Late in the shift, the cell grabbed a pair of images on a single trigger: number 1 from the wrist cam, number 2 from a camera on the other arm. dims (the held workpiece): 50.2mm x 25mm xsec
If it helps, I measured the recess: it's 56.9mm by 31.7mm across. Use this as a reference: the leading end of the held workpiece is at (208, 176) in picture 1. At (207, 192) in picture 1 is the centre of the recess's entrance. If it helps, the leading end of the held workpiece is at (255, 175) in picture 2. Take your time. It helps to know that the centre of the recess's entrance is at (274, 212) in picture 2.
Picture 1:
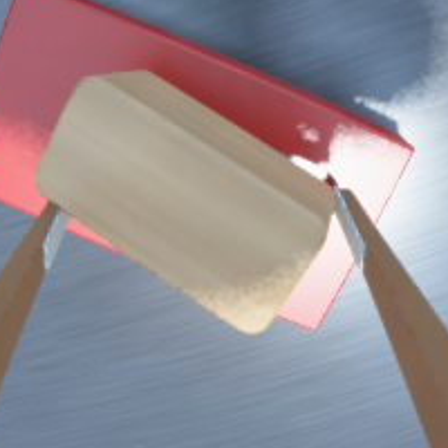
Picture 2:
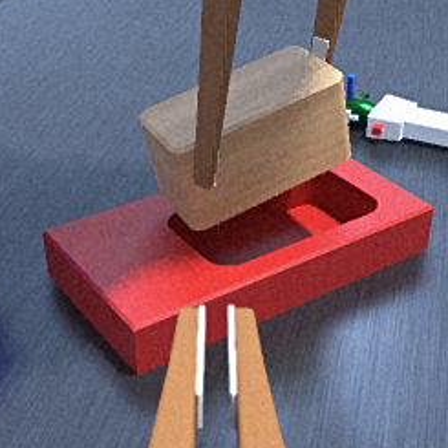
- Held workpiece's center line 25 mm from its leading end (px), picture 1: (171, 205)
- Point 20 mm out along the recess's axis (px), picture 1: (201, 224)
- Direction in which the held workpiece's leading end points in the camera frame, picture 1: [0.26, -0.18, 0.95]
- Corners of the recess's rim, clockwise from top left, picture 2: (157, 218), (317, 162), (388, 206), (221, 272)
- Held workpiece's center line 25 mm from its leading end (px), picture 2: (240, 98)
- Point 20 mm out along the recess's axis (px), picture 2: (276, 148)
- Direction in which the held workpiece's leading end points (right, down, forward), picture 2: [0.19, 0.73, 0.66]
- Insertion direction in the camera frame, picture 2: [0.01, 0.81, 0.58]
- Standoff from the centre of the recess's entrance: 9.2 mm
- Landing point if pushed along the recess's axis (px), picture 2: (255, 204)
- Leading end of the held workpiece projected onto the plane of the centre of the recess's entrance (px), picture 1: (211, 164)
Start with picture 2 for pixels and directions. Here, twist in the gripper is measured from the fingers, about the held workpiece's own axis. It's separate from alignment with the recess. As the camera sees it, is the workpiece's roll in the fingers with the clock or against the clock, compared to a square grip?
with the clock
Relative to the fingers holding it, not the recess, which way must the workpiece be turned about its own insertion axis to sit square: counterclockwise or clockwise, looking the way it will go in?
Counterclockwise
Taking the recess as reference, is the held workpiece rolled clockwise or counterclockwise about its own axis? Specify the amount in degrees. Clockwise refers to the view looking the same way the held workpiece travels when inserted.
Clockwise, 7°
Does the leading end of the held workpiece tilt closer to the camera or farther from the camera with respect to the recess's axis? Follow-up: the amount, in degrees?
Farther, 7°
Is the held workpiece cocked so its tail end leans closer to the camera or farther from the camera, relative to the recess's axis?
Closer
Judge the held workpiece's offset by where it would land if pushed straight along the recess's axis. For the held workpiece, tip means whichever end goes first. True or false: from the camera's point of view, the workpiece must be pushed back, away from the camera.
False
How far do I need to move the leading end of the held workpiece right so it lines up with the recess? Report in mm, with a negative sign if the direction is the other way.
5.3
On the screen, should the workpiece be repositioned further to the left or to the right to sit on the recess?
It should be repositioned further to the right.
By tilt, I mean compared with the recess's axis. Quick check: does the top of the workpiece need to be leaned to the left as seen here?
No.
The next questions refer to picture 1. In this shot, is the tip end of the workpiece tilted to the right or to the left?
It's tilted to the right.
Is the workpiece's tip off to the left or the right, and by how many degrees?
The right, 12°
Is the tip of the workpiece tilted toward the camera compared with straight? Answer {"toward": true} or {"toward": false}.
{"toward": false}
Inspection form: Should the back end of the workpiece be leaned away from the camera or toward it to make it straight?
The back end should be leaned 3° away from the camera.
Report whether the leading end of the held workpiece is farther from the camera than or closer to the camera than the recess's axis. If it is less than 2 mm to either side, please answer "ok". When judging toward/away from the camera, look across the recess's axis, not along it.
Closer
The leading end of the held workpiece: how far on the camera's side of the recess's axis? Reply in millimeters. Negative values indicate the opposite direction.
6.7
